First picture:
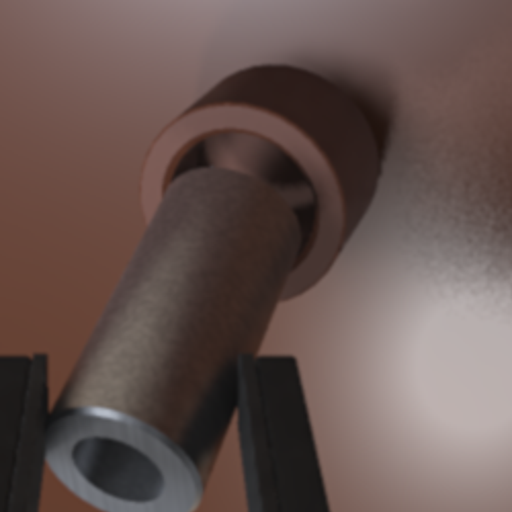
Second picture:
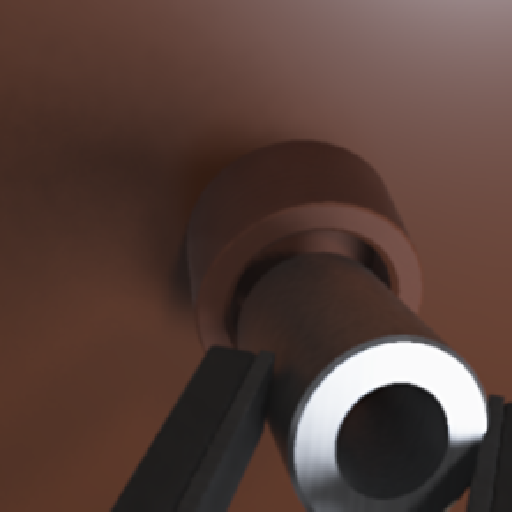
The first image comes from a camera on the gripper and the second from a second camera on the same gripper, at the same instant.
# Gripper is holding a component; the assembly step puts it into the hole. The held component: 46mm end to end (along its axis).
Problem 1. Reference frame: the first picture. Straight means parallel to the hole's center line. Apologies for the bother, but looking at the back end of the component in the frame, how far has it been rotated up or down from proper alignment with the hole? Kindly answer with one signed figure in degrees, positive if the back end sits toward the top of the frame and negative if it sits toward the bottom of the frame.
-19°

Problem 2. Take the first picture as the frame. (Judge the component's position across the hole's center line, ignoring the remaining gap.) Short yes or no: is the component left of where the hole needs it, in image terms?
No
